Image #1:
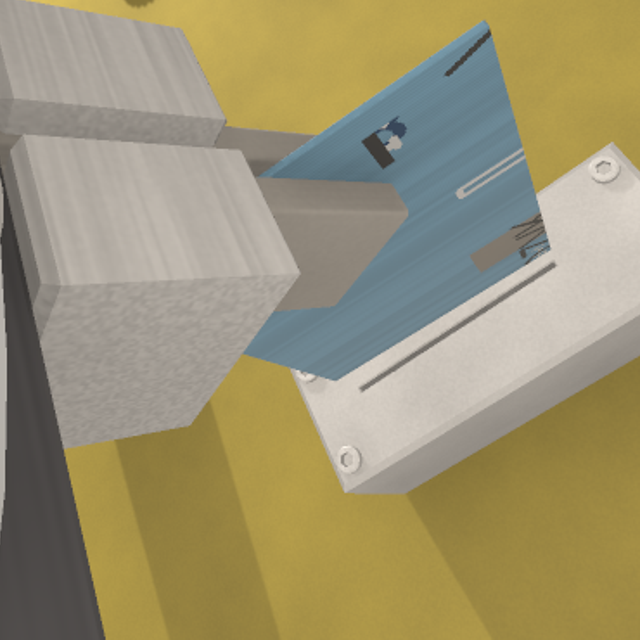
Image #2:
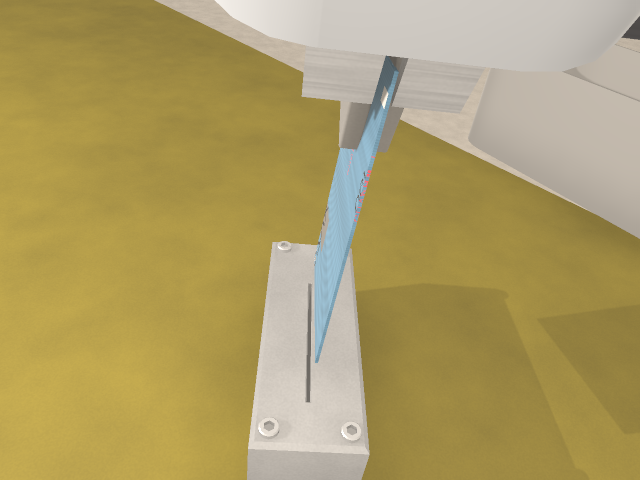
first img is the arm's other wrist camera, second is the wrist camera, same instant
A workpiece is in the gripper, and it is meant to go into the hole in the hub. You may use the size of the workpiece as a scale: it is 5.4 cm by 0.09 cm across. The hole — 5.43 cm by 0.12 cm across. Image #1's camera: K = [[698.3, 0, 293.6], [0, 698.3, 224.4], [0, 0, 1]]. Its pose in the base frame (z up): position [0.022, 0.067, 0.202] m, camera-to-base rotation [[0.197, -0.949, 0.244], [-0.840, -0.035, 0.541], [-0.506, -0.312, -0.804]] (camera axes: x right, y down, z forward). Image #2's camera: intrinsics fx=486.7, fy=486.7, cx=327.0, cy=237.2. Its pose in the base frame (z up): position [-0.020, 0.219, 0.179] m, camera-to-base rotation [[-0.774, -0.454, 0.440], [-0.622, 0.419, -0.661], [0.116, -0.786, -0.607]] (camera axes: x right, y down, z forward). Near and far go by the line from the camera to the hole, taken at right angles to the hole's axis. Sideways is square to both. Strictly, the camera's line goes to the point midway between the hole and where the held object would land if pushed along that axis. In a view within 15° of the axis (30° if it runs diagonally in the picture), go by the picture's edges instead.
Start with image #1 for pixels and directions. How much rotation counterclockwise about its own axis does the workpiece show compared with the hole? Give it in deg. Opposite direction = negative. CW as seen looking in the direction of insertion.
0

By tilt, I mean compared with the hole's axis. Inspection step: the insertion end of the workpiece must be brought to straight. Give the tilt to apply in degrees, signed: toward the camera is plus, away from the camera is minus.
7°

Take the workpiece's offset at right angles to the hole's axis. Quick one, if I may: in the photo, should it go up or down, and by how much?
Down, 0.9 mm

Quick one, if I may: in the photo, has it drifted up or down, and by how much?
Up, 0.9 mm

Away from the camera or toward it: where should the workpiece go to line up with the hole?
Away from it

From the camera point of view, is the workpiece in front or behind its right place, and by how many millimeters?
In front, 1.3 mm
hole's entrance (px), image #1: x=453, y=329
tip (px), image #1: x=438, y=316
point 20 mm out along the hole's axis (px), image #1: x=422, y=311
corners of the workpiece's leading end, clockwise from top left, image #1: x=339, y=374, x=542, y=250, x=545, y=253, x=341, y=378
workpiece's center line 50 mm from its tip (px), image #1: x=369, y=256
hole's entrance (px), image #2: x=309, y=335
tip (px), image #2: x=315, y=304
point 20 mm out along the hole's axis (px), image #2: x=315, y=295
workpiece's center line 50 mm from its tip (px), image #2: x=348, y=173
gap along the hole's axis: 14.4 mm
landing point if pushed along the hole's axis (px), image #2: x=311, y=332
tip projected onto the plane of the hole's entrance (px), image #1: x=460, y=329
